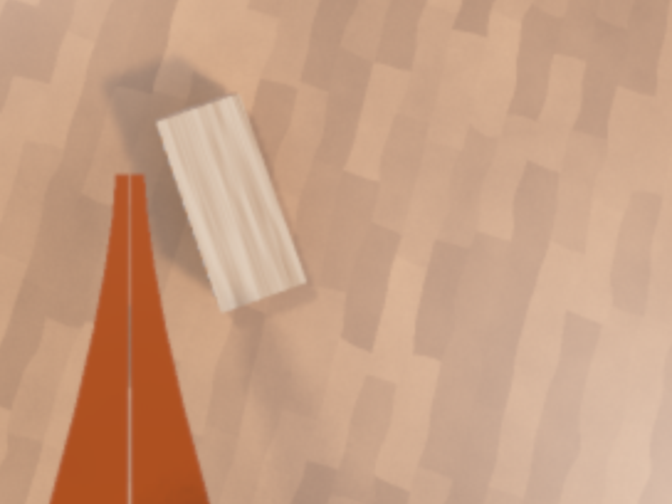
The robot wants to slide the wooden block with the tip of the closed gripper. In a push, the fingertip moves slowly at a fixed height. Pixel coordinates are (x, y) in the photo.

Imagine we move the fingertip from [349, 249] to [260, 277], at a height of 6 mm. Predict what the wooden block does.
It slides, and turns clockwise by about 20° (seen from above).
